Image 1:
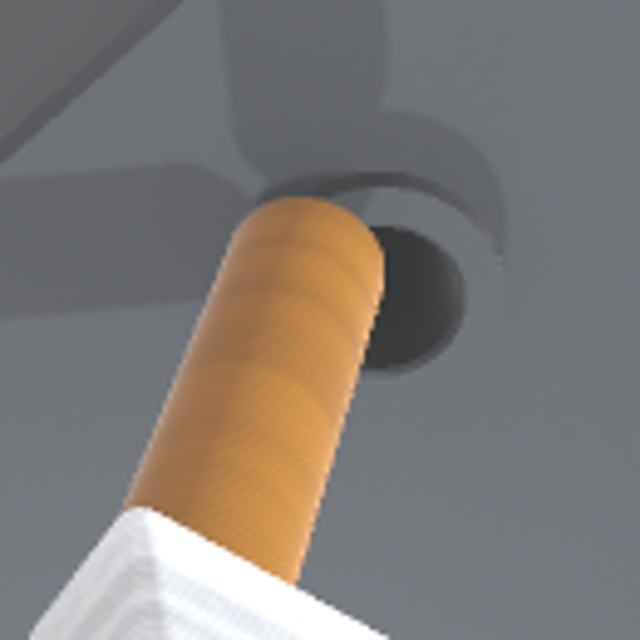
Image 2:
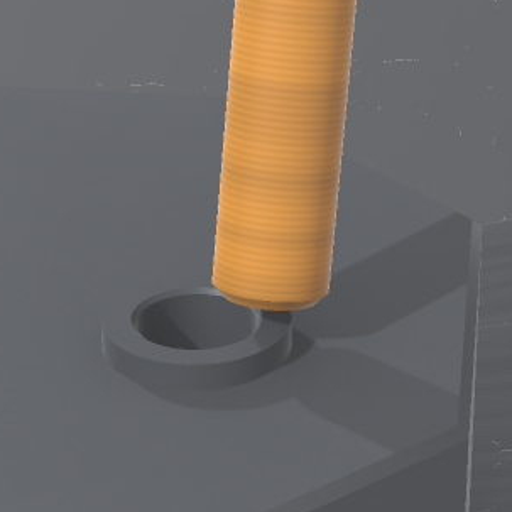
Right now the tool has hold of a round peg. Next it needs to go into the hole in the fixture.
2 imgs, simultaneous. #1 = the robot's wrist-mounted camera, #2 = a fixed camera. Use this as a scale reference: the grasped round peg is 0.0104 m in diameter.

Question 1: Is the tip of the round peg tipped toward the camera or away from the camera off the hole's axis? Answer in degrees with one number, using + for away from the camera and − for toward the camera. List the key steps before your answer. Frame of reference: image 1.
Tip at x=309, y=256
20 mm back along its center line: x=248, y=433
If it were straight, that would be at x=321, y=404
The difference has a component of 26.3 px away from the camera
At about 14.84 px/mm, that's 26.3 / 14.84 = 1.8 mm
Its back end leans asin(1.8 / 20) = 5° that way, so its tip points toward the camera
=> -5
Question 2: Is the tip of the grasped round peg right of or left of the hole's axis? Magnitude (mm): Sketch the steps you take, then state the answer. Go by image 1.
Tip at x=309, y=256, hole at x=379, y=301
Gap along the axis ≈ 2.0 mm
Pushed straight in, it lands at x=308, y=243
Its miss has a component of 63.7 px left
Scale that way ≈ 14.91 px/mm
Offset = 63.7 / 14.91 = 4.3 mm
=> left, 4.3 mm
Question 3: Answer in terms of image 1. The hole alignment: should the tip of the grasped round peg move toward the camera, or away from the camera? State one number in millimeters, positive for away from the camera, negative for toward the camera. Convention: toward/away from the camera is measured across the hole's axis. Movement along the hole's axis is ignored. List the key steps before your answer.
Image 1: tip at x=309, y=256, hole at x=379, y=301
Image 2: tip at x=269, y=298, hole at x=196, y=317
Let g be the gap along the axis, d the offset away from image 1's camera, and s the offset to the right in image 1
s ≈ -4.3 mm
In image 1 it looks -3.6 mm out along the axis: 0.45 g + 0.89 d + 0.03 s = -3.6
In image 2 it looks 1.6 mm out along the axis: 0.88 g + 0.34 d - 0.34 s = 1.6
Solving: g = 2.1 mm, d = -4.9 mm
=> 4.9
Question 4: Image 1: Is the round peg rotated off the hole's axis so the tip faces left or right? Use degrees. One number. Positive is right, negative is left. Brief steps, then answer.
Tip at x=309, y=256
20 mm back along its center line: x=248, y=433
If it were straight, that would be at x=321, y=404
The difference has a component of 76.9 px left
At about 17.01 px/mm, that's 76.9 / 17.01 = 4.5 mm
Its back end leans asin(4.5 / 20) = 13° that way, so its tip points right
=> 13
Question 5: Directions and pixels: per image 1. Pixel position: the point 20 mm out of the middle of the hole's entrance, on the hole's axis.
x=399, y=451
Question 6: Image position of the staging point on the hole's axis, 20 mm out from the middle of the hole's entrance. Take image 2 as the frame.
x=192, y=112
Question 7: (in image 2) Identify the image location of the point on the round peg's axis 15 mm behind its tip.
x=284, y=133
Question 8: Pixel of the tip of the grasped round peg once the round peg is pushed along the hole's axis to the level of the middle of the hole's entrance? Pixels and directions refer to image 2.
x=269, y=318
